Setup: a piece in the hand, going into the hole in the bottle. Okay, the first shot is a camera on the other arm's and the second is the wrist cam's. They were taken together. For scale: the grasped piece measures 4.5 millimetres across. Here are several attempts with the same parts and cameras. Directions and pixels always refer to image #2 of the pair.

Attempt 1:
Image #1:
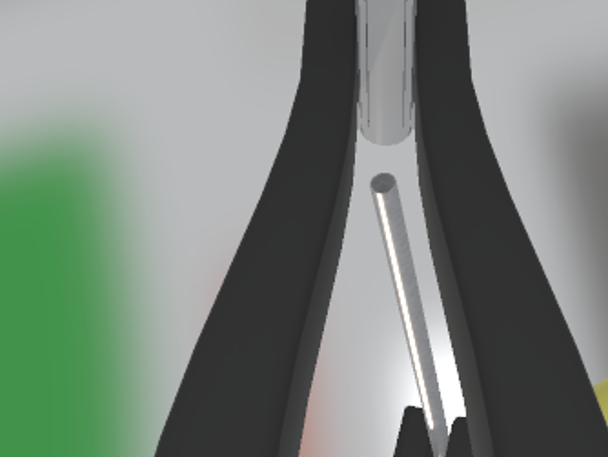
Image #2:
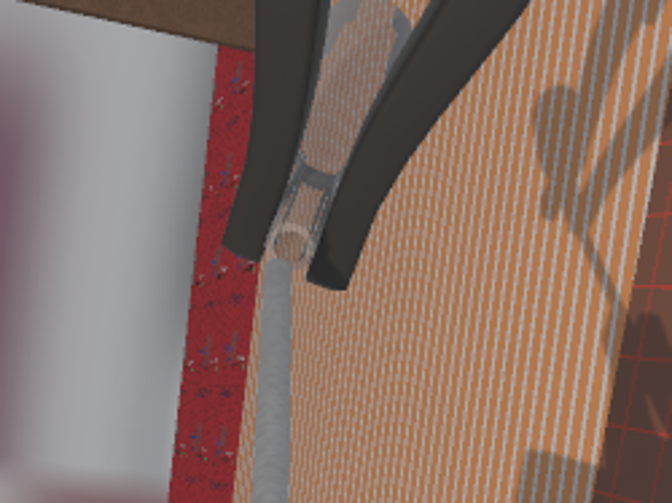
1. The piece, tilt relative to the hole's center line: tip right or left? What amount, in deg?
8° left

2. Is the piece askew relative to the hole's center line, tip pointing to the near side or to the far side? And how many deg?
3° to the far side

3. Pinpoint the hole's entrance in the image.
[290, 247]

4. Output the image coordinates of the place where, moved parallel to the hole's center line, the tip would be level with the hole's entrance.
[290, 237]

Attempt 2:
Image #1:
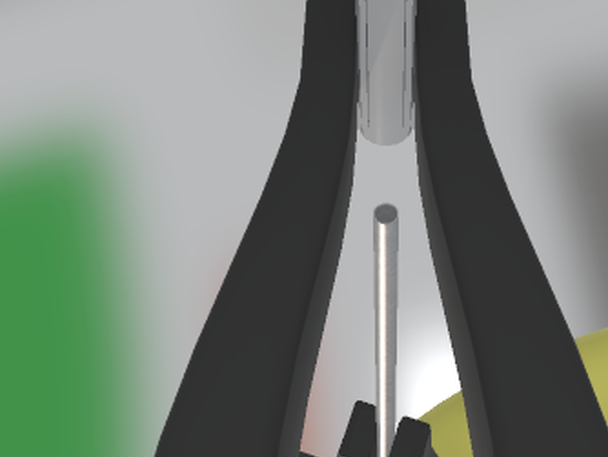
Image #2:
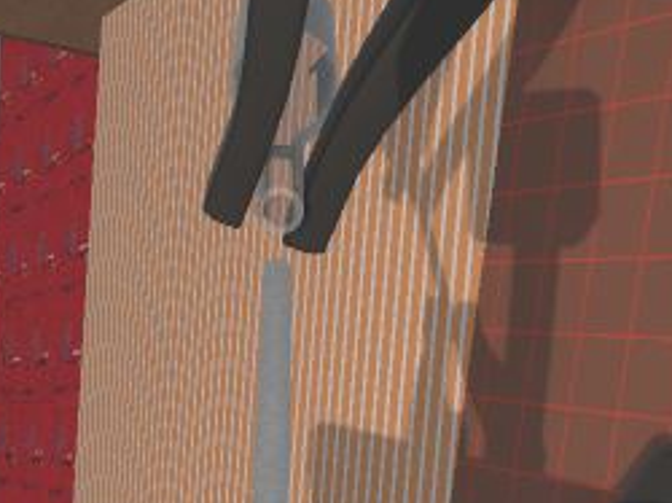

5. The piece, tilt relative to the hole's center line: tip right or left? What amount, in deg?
0°

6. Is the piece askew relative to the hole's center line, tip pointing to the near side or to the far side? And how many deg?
0°

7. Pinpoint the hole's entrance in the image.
[279, 210]

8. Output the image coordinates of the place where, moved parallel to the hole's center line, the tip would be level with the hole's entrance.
[279, 210]

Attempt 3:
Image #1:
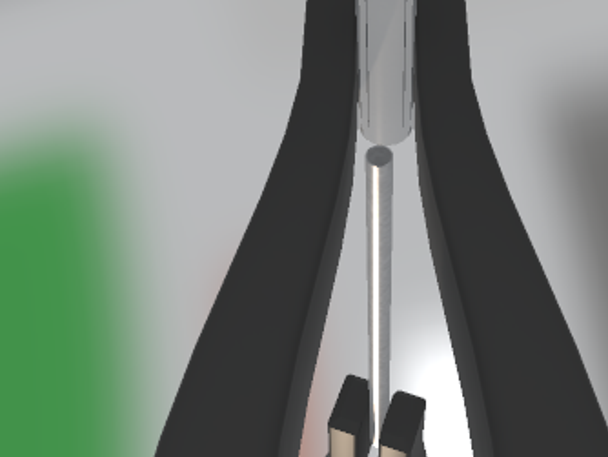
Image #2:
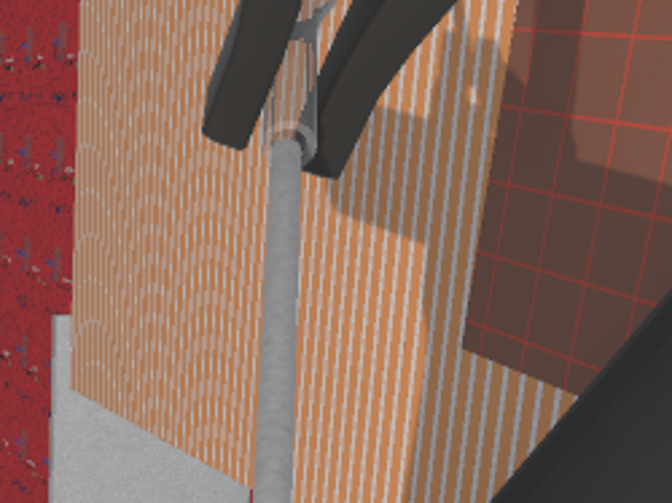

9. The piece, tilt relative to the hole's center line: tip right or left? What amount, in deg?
0°

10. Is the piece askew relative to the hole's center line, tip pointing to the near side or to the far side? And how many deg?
0°

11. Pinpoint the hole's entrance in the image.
[289, 145]

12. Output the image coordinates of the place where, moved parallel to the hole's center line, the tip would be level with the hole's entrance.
[286, 132]

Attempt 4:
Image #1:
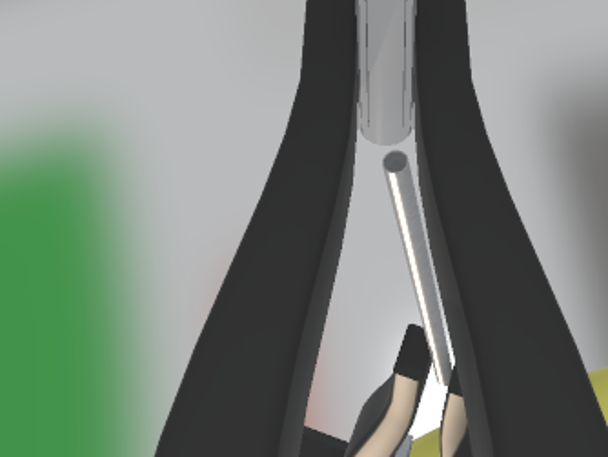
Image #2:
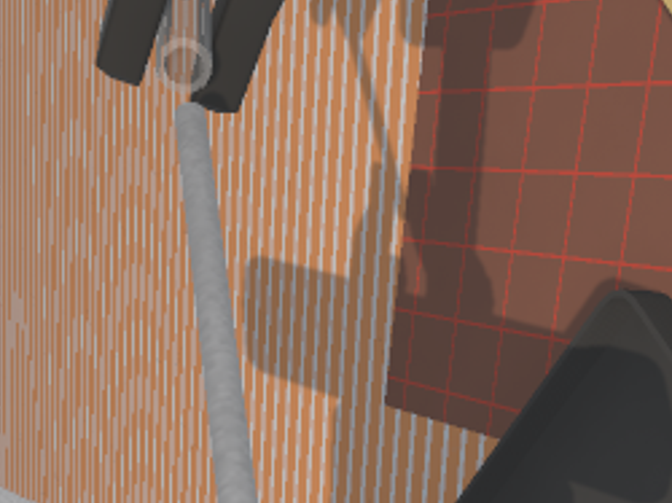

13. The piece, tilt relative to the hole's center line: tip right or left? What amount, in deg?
5° left

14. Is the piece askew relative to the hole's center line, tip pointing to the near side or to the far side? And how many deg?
9° to the near side

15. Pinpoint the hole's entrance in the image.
[183, 66]

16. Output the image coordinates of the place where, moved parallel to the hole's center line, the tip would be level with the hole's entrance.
[190, 80]

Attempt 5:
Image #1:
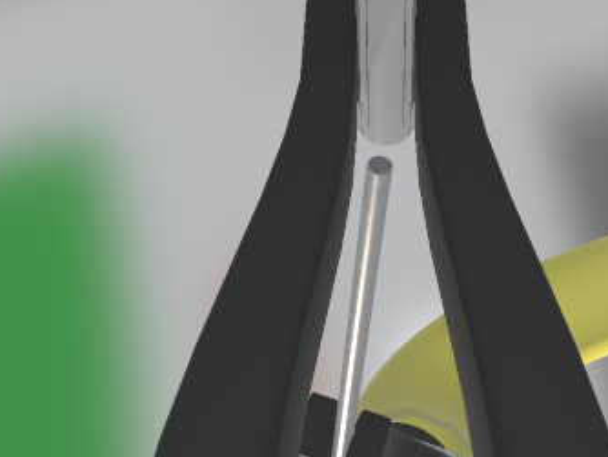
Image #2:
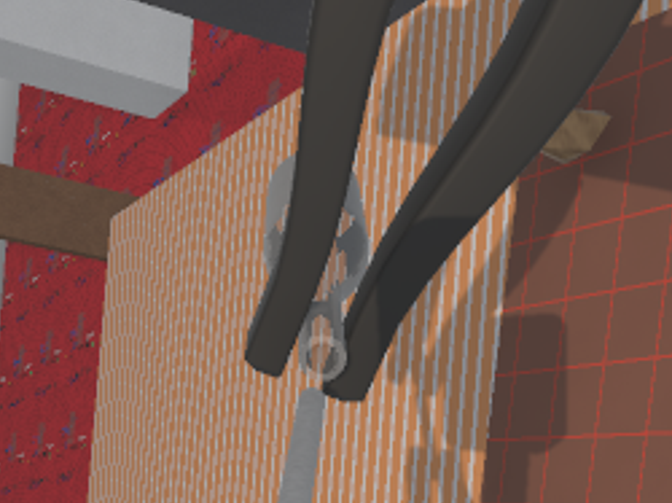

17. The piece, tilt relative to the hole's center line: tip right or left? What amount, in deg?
3° right

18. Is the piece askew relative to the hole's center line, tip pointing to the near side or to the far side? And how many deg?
6° to the far side

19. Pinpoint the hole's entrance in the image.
[322, 358]

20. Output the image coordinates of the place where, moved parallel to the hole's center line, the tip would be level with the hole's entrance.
[310, 370]
